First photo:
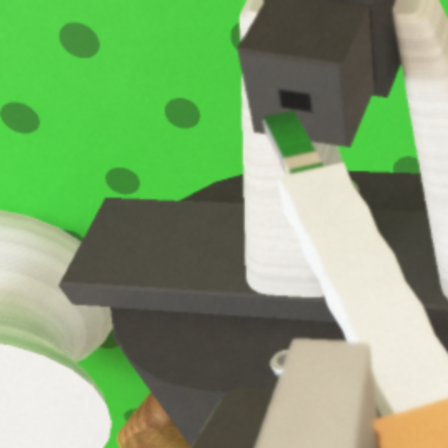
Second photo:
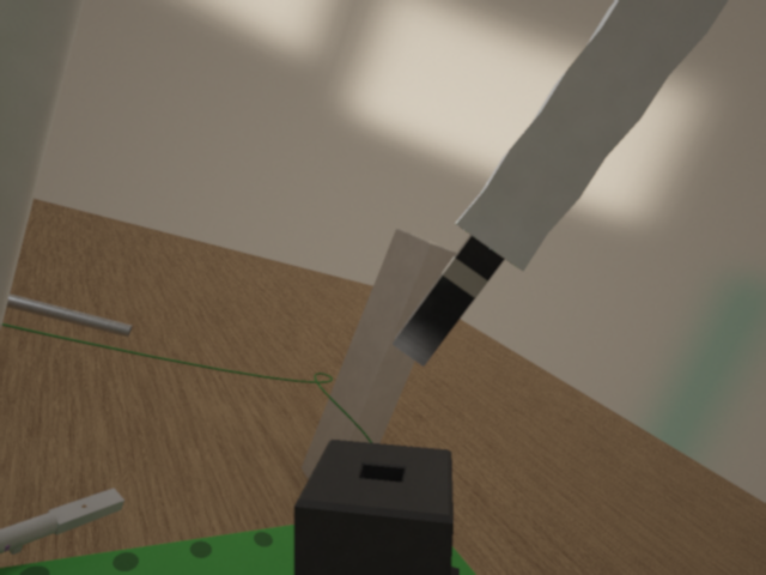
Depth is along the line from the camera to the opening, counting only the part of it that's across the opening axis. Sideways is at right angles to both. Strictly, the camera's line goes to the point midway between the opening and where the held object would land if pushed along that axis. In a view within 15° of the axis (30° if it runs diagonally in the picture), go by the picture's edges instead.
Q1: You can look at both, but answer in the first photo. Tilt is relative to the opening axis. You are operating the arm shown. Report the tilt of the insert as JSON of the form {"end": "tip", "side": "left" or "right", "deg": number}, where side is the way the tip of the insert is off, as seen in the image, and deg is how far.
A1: {"end": "tip", "side": "left", "deg": 29}

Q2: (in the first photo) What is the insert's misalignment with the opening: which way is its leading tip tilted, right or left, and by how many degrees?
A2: Left, 29 degrees

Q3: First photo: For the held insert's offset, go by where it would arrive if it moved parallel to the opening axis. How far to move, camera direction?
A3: 4.2 mm away from the camera.
